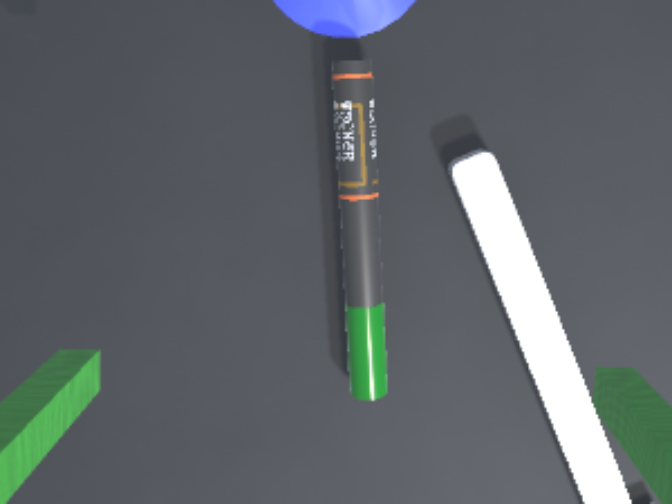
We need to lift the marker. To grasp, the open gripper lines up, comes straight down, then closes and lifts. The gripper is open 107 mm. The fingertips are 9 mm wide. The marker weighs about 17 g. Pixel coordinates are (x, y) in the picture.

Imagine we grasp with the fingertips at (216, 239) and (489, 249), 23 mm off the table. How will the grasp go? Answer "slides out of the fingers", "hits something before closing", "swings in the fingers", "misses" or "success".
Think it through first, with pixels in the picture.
Way in: clear.
Between the pads: nothing. They close 7 mm short of it.
Answer: misses
